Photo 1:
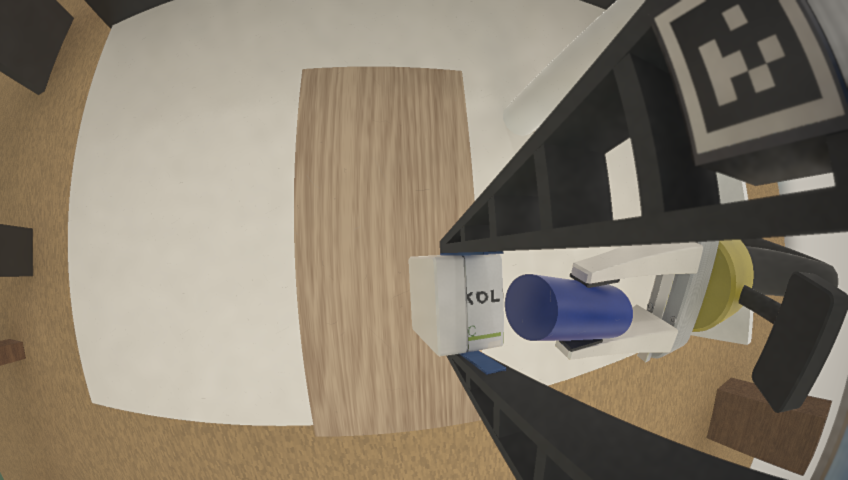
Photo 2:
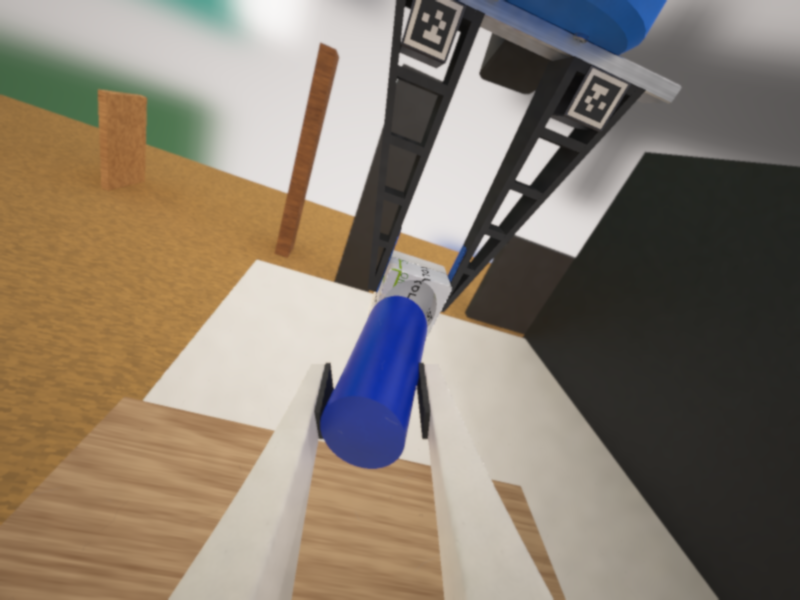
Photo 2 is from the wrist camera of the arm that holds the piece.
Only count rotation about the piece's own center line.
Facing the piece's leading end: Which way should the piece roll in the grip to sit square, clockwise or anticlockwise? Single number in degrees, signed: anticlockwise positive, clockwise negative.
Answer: -9
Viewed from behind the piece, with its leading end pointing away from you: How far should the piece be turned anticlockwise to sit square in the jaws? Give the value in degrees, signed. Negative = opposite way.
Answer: 9
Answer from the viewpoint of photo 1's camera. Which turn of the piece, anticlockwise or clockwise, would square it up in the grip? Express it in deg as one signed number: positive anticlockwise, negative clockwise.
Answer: -9
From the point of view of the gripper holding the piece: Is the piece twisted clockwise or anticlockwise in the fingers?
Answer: Clockwise
